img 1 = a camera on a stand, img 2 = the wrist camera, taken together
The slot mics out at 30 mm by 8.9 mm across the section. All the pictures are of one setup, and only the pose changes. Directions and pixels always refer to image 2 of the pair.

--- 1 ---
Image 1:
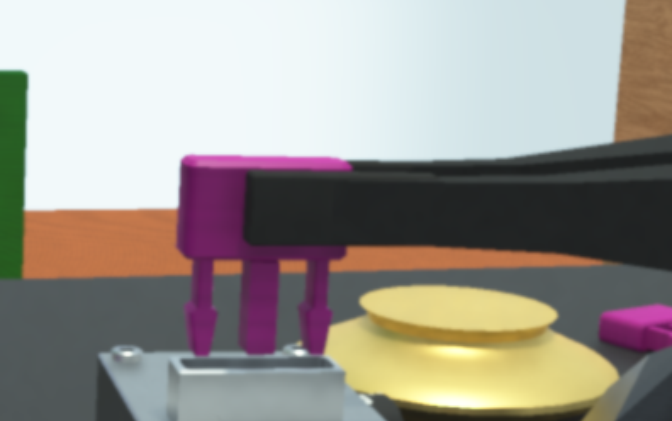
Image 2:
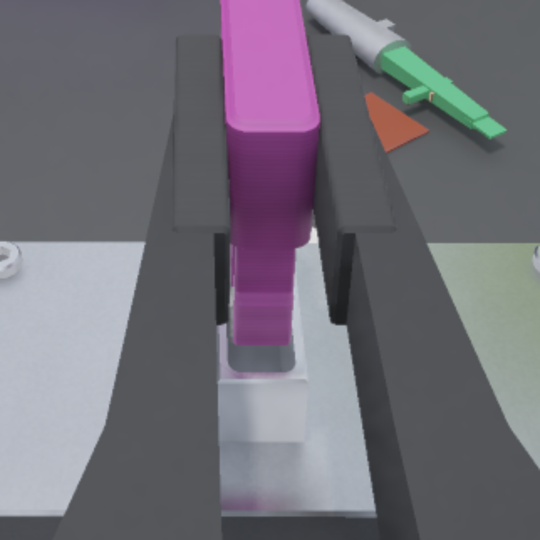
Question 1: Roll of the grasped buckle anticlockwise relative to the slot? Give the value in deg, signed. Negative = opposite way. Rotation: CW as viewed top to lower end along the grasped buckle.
0

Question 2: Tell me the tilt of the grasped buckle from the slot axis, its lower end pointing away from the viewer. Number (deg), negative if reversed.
0
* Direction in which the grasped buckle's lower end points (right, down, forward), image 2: [0.01, 0.86, 0.52]
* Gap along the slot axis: 2.4 mm

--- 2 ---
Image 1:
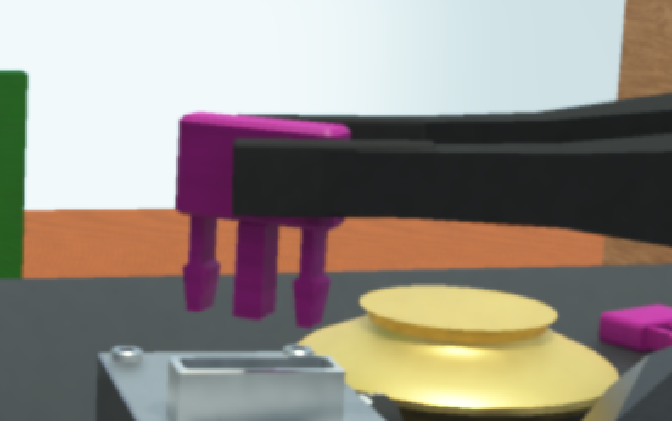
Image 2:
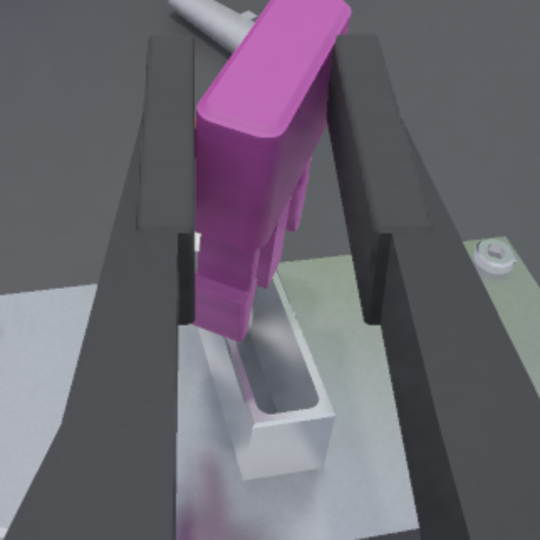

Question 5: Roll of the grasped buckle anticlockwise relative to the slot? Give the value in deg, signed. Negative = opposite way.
-36

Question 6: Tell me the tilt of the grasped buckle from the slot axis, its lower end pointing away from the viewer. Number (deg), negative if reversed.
0
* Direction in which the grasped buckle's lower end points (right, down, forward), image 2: [-0.07, 0.83, 0.55]
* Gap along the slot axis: 10.0 mm

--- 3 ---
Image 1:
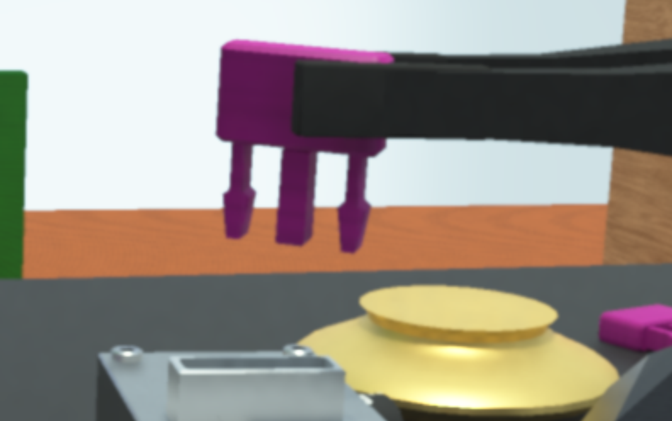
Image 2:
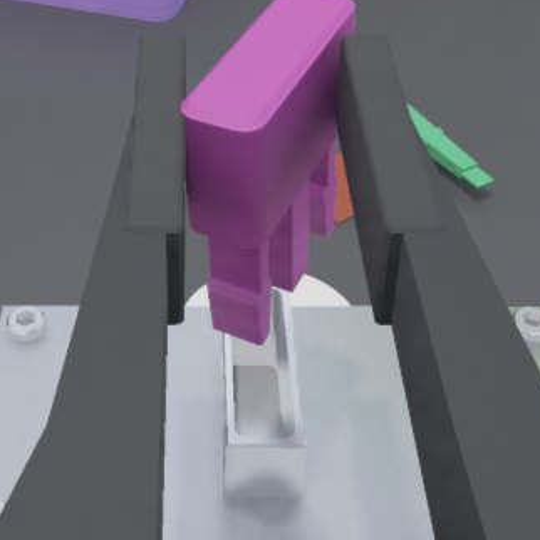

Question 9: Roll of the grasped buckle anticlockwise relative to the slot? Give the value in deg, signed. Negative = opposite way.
-28
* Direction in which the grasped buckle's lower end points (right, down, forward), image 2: [0.05, 0.85, 0.52]
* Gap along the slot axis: 23.9 mm

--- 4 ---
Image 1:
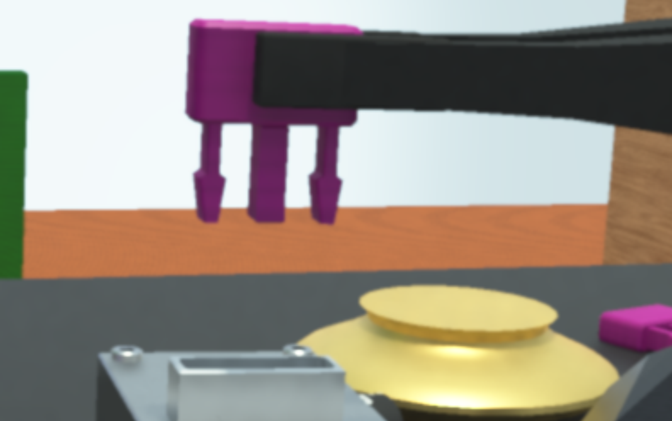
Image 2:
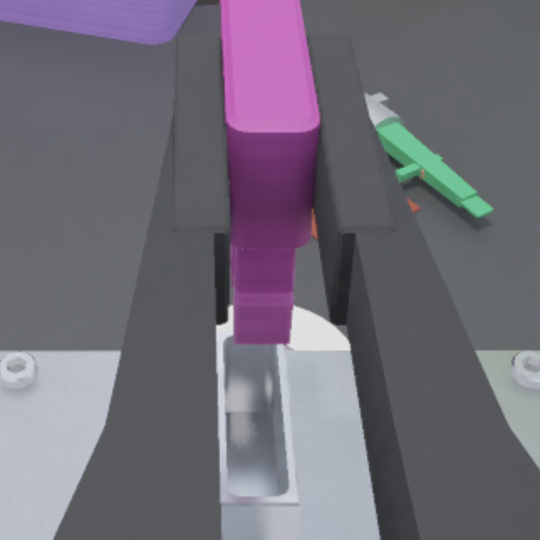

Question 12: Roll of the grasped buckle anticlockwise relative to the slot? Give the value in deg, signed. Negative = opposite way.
0

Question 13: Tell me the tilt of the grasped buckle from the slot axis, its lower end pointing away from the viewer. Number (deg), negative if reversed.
0
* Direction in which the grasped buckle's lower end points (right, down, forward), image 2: [0.01, 0.86, 0.52]
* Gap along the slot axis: 28.3 mm
